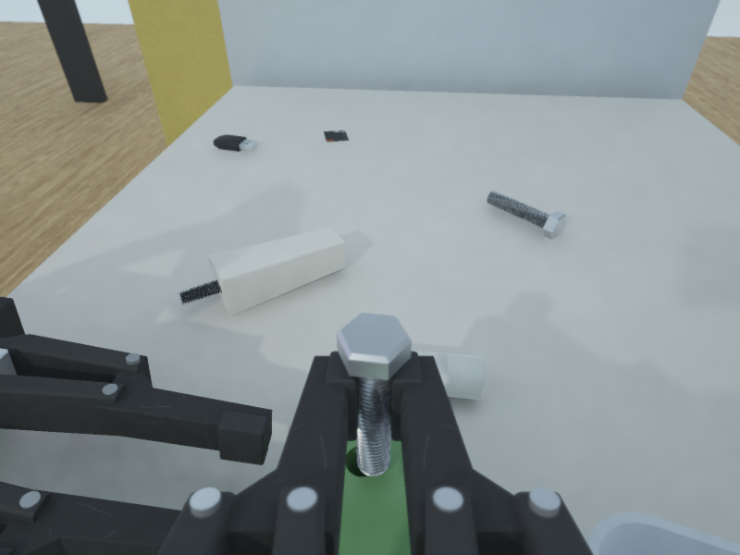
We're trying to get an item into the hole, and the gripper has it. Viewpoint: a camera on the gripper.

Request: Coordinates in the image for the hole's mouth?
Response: [362, 460]

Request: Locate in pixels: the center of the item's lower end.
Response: [373, 462]

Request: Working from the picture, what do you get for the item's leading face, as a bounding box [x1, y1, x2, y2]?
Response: [357, 447, 389, 477]

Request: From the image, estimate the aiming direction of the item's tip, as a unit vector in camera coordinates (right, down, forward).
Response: [0.00, 0.79, 0.61]

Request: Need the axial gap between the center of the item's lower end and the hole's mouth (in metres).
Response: 0.0019 m

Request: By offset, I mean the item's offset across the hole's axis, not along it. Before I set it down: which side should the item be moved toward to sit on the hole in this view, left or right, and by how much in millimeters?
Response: Left, 3.3 millimeters

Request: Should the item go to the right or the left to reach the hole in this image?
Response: The left

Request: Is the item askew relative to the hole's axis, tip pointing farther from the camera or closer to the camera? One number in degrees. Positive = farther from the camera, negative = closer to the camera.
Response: 0

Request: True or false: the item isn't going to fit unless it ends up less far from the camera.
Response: False

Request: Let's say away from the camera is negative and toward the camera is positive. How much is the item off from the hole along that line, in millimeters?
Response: +1.7 mm
